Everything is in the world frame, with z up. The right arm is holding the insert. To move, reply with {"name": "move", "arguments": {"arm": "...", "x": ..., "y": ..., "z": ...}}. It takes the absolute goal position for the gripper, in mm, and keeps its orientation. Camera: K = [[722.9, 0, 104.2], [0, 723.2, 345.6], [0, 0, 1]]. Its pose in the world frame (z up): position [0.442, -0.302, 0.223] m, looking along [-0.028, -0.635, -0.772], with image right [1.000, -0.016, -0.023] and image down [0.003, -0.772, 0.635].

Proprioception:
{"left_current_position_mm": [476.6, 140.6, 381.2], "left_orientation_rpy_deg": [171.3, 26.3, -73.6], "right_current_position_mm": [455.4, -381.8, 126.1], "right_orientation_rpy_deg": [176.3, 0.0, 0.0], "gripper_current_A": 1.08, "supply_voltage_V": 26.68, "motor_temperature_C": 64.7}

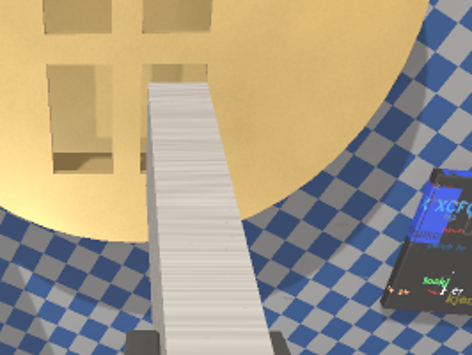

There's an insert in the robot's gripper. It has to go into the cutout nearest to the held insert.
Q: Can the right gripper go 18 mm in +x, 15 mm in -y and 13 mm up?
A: {"name": "move", "arguments": {"arm": "right", "x": 473.4, "y": -396.8, "z": 139.1}}

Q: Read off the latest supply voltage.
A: 26.68 V
